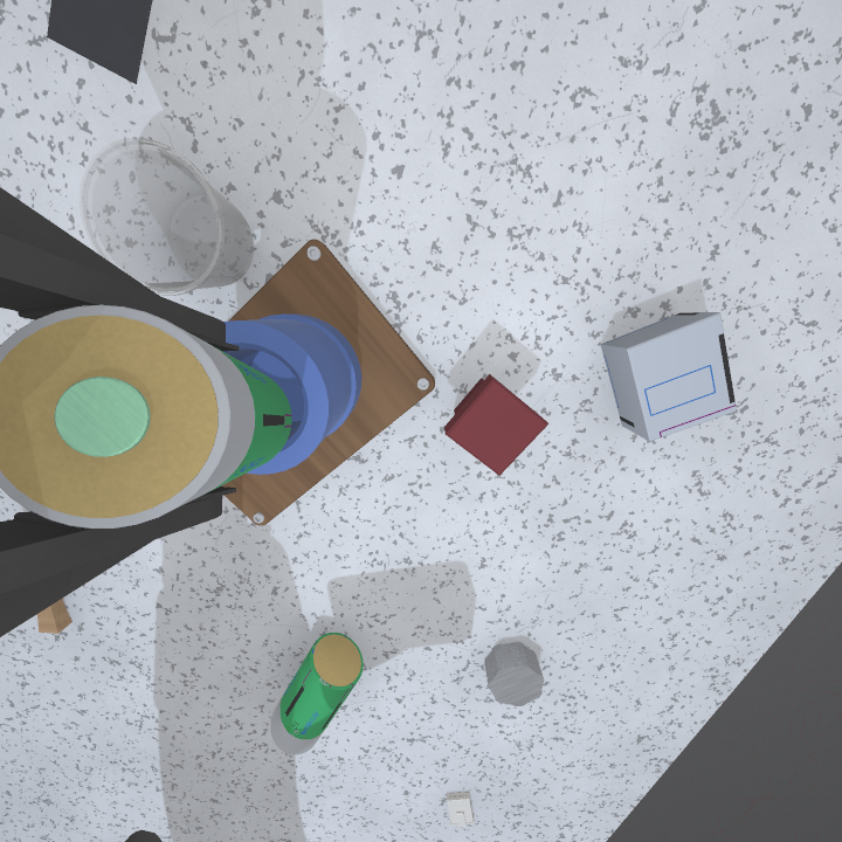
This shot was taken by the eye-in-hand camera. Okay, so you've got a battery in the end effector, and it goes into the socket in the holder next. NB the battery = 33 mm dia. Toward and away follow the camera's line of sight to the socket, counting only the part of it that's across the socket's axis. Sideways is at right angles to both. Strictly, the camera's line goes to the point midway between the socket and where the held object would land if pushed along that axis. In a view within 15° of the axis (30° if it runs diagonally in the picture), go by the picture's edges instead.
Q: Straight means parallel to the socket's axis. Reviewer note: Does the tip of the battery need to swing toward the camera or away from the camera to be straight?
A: The tip needs to swing 19° toward the camera.
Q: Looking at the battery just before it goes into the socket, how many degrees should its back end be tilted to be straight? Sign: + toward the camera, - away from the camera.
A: -19°
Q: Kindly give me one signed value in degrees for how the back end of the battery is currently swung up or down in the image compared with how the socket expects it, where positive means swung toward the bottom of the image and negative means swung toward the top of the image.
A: -9°
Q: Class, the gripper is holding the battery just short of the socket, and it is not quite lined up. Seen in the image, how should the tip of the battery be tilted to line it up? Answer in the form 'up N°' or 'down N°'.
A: up 9°
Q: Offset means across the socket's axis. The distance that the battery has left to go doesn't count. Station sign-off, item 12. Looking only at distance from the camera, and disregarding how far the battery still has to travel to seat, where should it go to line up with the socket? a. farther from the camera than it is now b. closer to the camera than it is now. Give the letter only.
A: b
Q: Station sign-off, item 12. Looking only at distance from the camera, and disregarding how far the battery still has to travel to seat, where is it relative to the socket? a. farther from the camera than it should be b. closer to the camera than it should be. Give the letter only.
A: a
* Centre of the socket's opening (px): (250, 402)
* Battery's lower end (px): (237, 419)
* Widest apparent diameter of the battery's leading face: 113 px
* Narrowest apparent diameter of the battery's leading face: 103 px
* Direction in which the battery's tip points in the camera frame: [-0.20, 0.00, 0.98]
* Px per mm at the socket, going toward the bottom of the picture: 3.1
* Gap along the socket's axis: 8.3 mm
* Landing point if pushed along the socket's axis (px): (249, 412)
